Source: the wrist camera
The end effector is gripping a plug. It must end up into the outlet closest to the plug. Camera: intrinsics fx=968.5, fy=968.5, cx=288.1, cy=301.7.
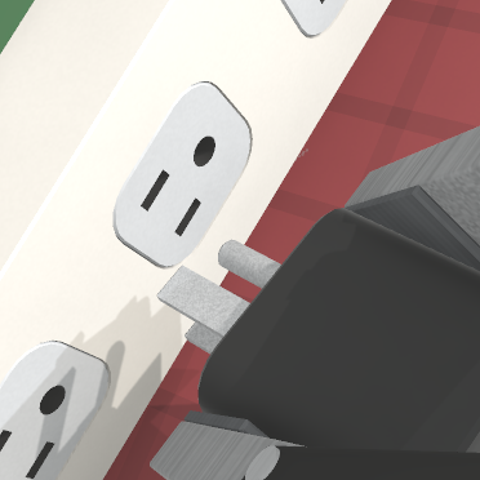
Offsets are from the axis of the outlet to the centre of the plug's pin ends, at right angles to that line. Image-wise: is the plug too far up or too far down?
Too far down
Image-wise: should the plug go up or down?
Up
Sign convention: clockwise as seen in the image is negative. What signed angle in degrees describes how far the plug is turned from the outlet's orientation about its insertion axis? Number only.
-15
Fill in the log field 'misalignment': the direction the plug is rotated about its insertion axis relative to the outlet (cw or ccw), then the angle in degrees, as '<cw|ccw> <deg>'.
cw 15
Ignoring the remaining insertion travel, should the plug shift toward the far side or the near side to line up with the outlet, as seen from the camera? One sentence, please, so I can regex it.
It should shift toward the far side.
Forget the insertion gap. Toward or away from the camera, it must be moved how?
Away from the camera
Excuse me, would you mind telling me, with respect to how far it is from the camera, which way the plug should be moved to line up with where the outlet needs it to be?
Farther from the camera
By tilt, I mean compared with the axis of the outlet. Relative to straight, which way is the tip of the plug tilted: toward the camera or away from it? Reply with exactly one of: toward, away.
away
